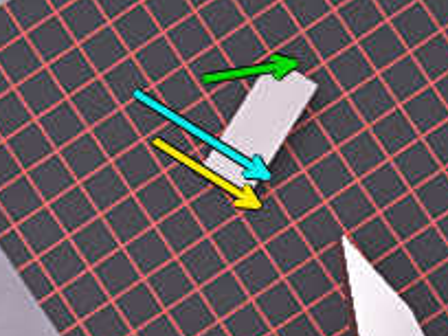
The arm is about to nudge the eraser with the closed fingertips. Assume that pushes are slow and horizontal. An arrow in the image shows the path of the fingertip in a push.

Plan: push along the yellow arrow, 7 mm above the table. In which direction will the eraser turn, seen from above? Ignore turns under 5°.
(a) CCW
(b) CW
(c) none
a
